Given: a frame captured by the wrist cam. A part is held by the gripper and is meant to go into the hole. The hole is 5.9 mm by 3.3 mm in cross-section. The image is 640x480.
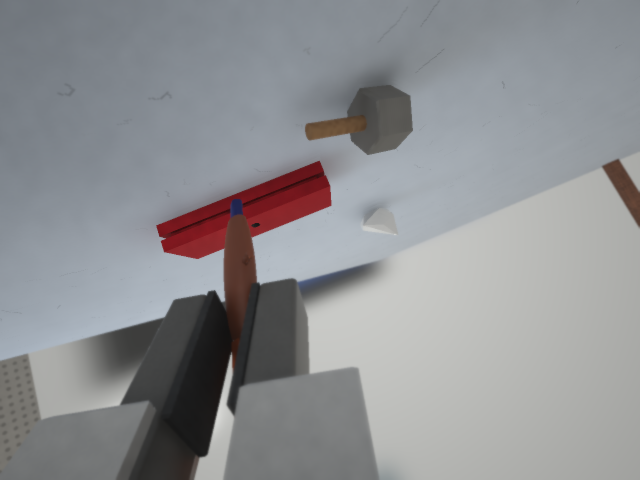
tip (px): (236, 203)
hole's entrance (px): (255, 225)
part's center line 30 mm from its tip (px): (241, 300)
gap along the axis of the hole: 2 mm
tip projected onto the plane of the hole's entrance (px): (234, 197)
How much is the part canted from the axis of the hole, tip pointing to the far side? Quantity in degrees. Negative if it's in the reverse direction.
10
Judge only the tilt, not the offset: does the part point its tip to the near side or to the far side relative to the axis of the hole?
far side
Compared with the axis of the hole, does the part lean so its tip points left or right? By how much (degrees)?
right, 14°
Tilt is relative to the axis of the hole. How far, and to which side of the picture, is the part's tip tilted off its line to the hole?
14° to the right
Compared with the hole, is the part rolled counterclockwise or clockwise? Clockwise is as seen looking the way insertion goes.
clockwise
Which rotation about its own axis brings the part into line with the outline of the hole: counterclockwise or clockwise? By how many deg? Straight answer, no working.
counterclockwise, 31°
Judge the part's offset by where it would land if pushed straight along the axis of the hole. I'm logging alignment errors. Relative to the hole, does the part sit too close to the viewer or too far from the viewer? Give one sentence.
It sits too close to the viewer.
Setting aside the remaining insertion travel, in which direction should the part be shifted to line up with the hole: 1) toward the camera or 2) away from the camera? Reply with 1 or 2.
2
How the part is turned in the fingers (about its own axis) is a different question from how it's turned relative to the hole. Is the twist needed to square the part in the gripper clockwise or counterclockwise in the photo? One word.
counterclockwise
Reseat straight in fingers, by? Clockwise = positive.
-31°
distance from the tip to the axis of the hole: 35 mm
